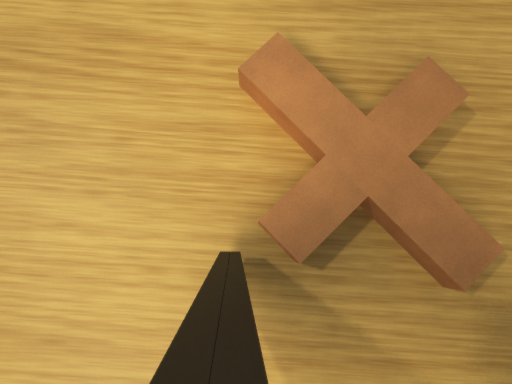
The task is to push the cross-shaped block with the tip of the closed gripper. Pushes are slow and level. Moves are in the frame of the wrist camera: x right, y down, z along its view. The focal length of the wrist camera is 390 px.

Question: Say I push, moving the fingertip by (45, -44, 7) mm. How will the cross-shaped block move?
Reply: It slides, and turns clockwise by about 10° (seen from above).
